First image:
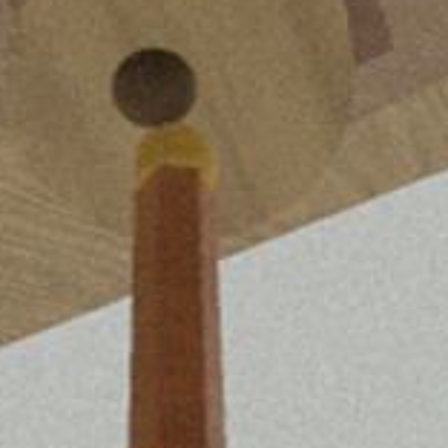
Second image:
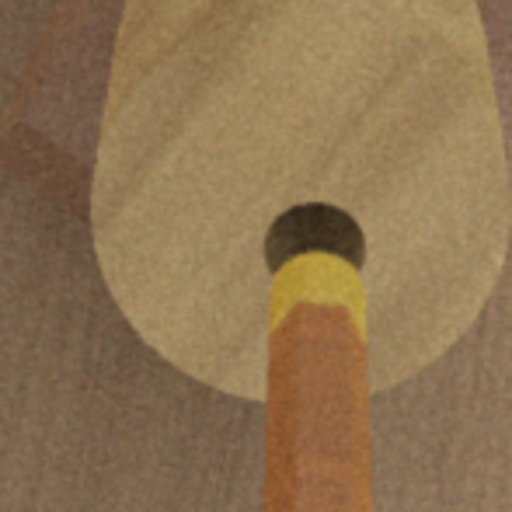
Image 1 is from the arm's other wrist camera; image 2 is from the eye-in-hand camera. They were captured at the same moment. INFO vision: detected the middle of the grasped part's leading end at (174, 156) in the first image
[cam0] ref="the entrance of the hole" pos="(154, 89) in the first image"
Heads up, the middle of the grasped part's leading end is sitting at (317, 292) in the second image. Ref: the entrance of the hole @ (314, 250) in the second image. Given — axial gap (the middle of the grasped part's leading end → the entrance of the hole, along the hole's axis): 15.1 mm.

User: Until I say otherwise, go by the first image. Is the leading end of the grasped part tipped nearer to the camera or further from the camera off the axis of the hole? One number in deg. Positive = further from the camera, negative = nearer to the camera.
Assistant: 0.1
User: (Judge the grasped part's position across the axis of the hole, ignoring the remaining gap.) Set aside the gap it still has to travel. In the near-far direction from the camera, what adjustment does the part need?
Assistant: Move it nearer the camera.
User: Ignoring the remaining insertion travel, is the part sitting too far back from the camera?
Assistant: Yes.
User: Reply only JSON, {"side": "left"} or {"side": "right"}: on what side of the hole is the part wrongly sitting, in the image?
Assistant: {"side": "right"}
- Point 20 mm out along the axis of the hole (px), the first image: (153, 164)
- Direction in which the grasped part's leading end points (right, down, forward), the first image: [0.00, -0.70, 0.71]
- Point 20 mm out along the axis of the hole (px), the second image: (315, 342)
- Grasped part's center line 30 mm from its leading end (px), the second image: (318, 449)
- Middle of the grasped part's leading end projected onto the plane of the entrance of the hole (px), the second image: (316, 224)
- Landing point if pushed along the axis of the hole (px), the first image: (174, 100)
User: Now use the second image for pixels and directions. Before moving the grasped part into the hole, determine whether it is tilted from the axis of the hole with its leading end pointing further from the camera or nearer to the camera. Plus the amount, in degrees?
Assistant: Nearer, 0.1°
